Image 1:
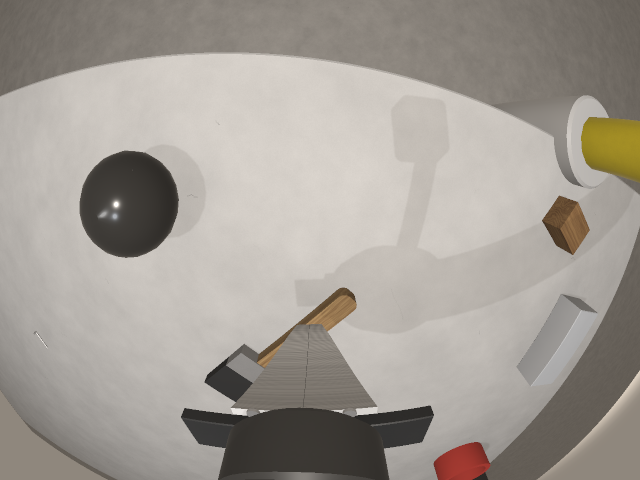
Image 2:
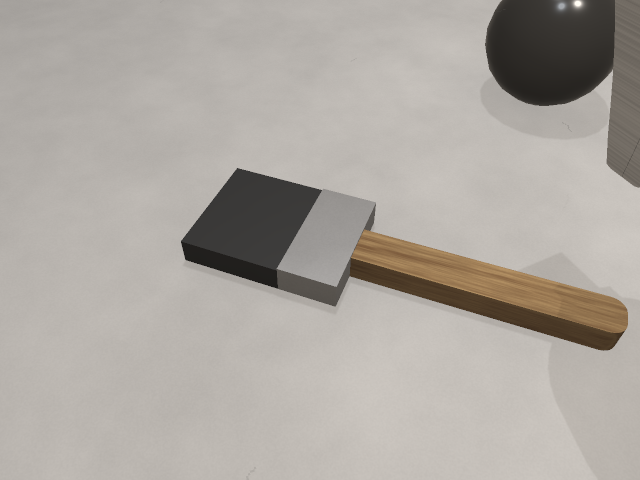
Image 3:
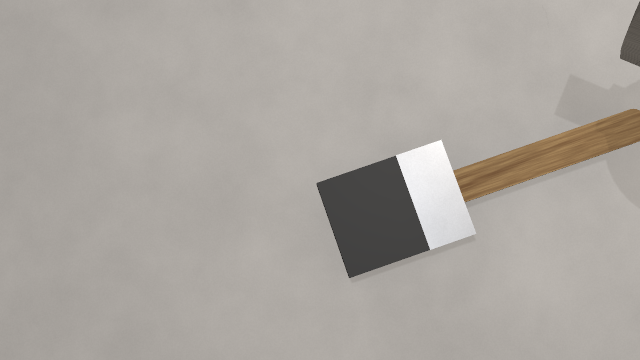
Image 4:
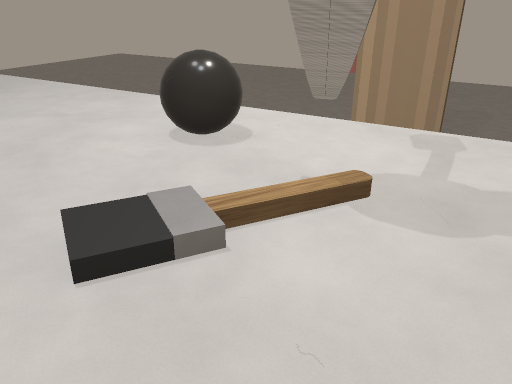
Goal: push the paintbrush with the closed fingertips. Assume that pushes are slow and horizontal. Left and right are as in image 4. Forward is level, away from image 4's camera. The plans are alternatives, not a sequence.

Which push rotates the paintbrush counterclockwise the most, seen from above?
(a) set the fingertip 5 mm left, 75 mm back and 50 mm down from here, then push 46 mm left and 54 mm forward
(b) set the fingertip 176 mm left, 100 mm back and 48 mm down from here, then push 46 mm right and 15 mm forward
(a)
